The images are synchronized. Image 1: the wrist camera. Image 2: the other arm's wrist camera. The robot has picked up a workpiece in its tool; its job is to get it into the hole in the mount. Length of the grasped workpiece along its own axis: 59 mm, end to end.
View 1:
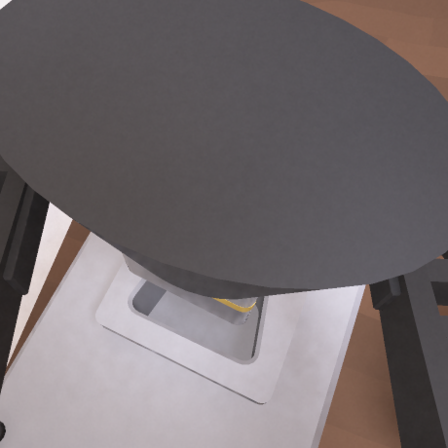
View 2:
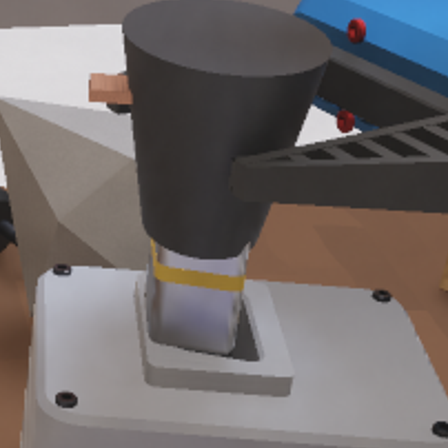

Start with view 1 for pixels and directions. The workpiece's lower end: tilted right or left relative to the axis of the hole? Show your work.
Lower end at (198, 265)
50 mm back along its center line: (202, 141)
If it were straight, that would be at (178, 142)
The difference has a component of 23.7 px right
At about 7.84 px/mm, that's 23.7 / 7.84 = 3.0 mm
Its top leans asin(3.0 / 50) = 3° that way, so its lower end points left
=> left

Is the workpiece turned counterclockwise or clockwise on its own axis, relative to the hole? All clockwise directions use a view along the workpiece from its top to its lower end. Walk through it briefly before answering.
Across its lower end, its midline runs from (147, 240) to (253, 292)
Matched to the hole, that would run from (146, 242) to (254, 290)
So it's rolled about 2° clockwise
=> clockwise

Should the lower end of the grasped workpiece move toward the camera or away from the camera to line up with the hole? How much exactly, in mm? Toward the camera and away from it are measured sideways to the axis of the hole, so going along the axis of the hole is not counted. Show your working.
View 1: lower end at (198, 265), hole at (203, 297)
View 2: lower end at (186, 322), hole at (211, 322)
Let g be the gap along the axis, d the offset away from view 1's camera, and s the offset to the right in view 1
s ≈ 0.1 mm
In view 1 it looks 6.9 mm out along the axis: 0.25 g + 0.97 d = 6.9
In view 2 it looks -0.9 mm out along the axis: 0.89 g - 0.33 d + 0.33 s = -0.9
Solving: g = 1.5 mm, d = 6.7 mm
=> 6.7 mm toward
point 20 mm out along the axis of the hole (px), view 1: (198, 269)
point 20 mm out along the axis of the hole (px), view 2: (227, 235)
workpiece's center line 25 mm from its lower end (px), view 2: (202, 207)
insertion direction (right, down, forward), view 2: [-0.07, 0.84, 0.54]
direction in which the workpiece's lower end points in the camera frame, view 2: [-0.05, 0.87, 0.49]
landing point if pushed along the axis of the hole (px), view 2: (185, 328)
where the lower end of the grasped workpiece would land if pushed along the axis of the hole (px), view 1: (199, 267)

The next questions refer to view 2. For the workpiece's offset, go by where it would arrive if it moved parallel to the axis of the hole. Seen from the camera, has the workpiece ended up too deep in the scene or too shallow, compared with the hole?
Too shallow

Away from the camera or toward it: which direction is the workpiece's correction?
Away from the camera.
